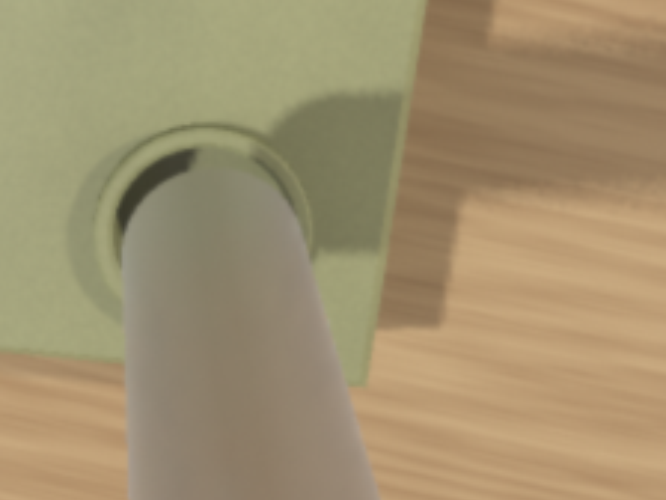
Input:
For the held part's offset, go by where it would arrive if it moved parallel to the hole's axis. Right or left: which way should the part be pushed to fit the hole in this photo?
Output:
It should be pushed to the left.
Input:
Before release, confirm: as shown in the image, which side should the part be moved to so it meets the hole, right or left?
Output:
Left
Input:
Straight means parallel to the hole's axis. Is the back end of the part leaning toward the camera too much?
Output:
No
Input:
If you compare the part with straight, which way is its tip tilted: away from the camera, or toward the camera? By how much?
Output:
Toward the camera, 2 degrees
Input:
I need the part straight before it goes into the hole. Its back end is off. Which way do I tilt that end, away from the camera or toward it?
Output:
Toward the camera.
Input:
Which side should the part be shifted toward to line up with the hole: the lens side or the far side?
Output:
the far side
